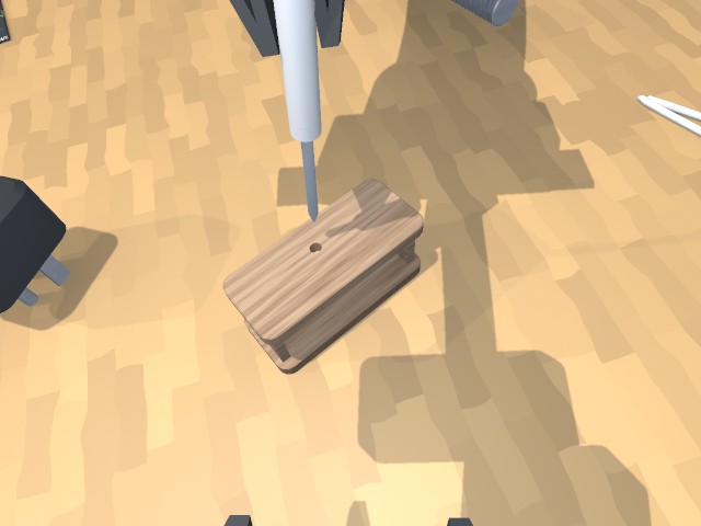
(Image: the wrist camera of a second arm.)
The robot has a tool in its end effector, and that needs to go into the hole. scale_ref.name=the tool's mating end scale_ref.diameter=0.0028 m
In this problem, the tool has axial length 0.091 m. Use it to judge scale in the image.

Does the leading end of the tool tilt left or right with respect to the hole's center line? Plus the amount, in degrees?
left, 5 deg
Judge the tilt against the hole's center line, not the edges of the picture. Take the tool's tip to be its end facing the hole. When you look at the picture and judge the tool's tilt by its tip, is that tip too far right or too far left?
The tip is too far left.
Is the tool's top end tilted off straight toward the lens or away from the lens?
Toward the lens, 4 degrees.
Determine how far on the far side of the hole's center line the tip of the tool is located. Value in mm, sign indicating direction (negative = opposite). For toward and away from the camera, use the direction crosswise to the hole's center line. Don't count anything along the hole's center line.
+3
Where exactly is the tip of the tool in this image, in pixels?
(314, 221)
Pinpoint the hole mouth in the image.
(315, 247)
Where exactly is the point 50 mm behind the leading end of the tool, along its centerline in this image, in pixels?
(300, 73)
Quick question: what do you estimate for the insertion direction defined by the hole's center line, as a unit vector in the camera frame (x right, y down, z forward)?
[0.08, 0.54, 0.84]
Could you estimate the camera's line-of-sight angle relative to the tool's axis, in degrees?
35 deg
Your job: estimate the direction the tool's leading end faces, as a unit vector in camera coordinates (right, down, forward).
[-0.01, 0.50, 0.87]
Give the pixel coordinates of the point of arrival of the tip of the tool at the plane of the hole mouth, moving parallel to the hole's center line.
(318, 239)
